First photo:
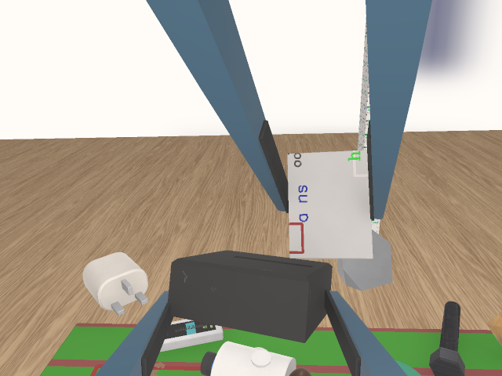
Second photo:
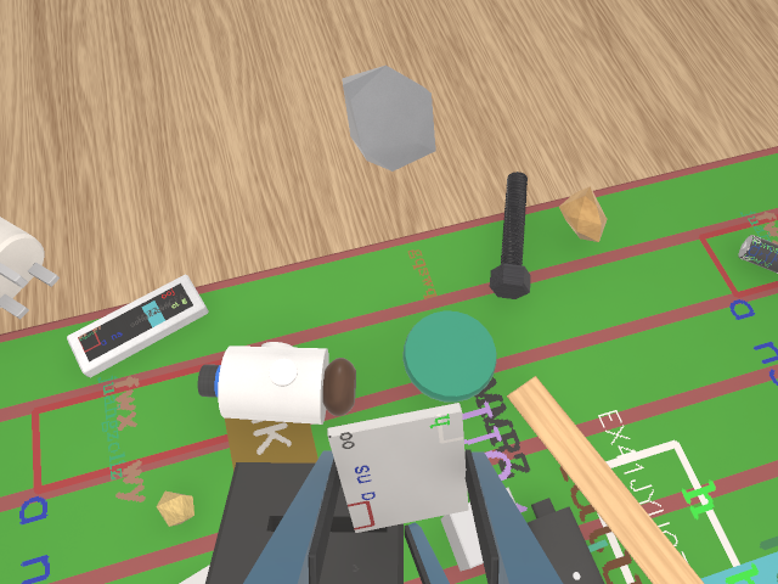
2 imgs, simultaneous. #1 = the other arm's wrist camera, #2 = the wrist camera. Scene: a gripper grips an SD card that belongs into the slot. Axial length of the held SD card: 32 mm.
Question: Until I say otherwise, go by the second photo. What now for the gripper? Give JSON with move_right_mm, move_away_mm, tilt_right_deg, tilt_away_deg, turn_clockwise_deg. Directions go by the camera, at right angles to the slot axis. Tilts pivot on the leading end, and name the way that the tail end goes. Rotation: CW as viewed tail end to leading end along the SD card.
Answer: {"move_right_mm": -17.8, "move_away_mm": 2.1, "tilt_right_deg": 6, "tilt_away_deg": -1, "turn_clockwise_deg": 9}
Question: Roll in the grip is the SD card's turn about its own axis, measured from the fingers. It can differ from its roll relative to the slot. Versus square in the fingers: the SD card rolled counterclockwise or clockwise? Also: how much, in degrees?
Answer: Counterclockwise, 9 degrees
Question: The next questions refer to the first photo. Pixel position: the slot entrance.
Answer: (272, 261)
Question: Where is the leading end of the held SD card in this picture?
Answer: (330, 258)
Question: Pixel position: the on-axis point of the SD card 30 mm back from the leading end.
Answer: (327, 158)
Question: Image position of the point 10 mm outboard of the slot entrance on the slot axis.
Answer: (274, 229)
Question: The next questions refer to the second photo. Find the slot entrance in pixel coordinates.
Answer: (327, 523)
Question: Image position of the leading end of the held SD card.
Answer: (411, 517)
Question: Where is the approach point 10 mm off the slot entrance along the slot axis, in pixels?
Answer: (323, 497)
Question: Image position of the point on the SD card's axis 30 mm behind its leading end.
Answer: (395, 426)
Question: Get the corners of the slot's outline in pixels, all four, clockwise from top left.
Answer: (269, 515), (387, 516), (386, 532), (266, 531)
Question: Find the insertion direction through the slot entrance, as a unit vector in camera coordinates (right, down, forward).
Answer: [0.01, 0.78, 0.63]
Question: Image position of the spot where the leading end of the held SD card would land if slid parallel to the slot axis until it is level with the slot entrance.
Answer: (411, 525)
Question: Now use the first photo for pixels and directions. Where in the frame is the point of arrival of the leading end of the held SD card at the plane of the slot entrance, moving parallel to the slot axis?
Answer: (329, 269)
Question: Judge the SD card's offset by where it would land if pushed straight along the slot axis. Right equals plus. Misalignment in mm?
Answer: 17.5 mm
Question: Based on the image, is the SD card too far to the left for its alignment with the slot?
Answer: No
